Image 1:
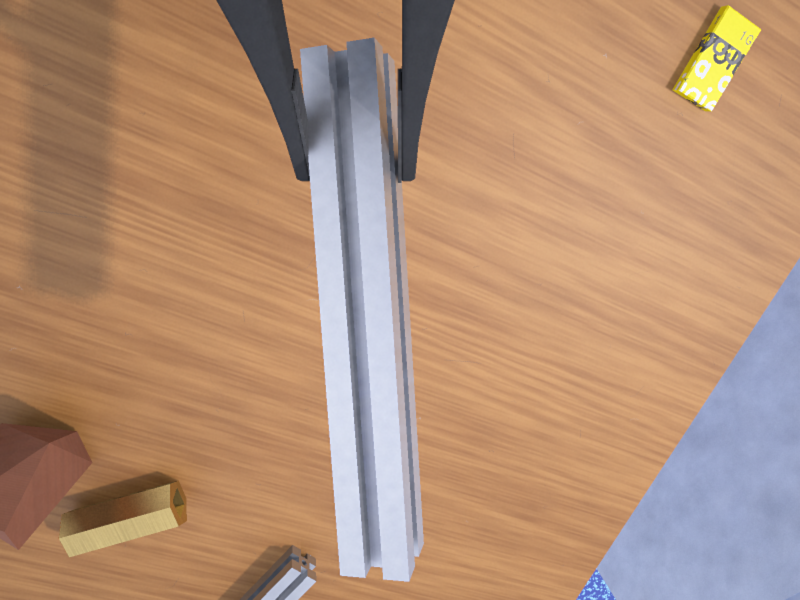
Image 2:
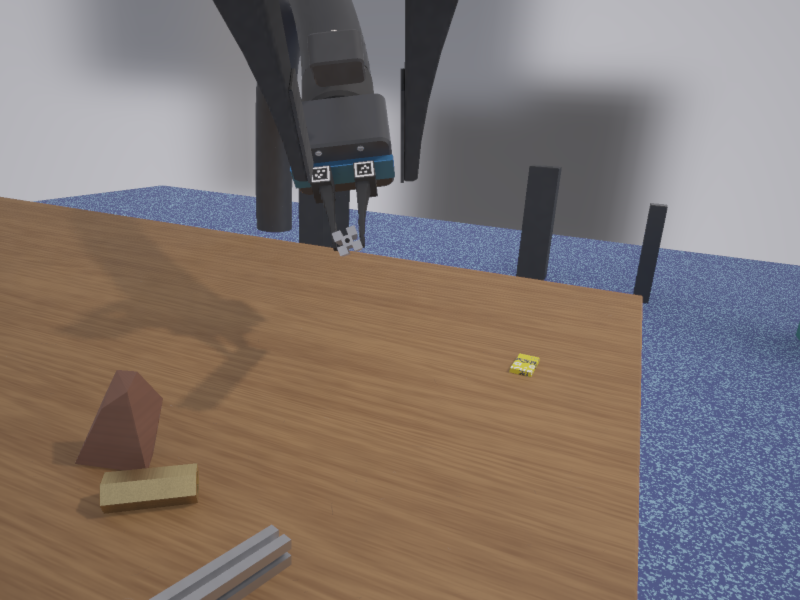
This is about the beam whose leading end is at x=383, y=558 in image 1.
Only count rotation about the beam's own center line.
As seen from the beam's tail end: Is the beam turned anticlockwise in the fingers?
No

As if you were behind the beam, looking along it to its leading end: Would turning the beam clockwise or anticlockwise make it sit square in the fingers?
Anticlockwise
